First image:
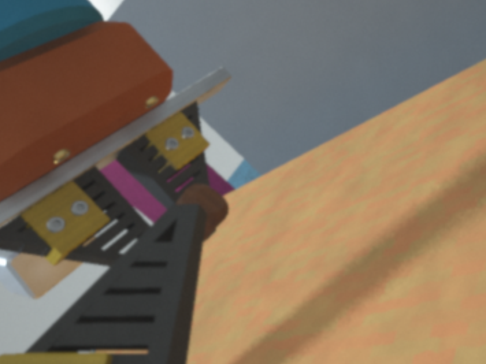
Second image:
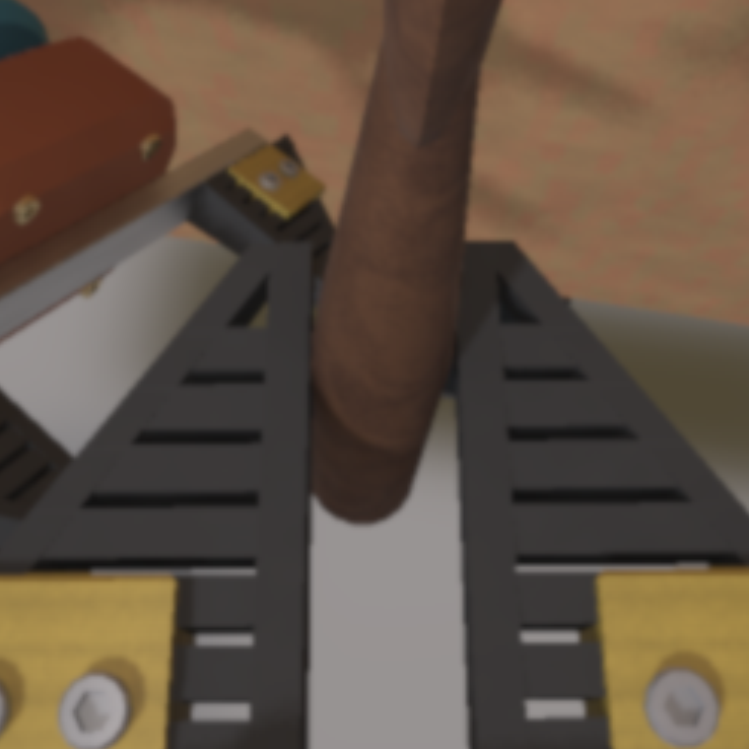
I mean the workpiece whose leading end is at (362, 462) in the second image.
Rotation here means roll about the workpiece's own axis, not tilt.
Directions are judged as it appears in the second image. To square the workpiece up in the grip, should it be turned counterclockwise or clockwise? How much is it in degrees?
9° counterclockwise
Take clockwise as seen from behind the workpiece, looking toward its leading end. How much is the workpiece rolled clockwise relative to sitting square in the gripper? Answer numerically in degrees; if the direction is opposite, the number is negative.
9
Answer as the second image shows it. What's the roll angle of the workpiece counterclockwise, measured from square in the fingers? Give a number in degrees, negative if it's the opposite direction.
-9
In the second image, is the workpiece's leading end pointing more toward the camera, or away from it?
Away
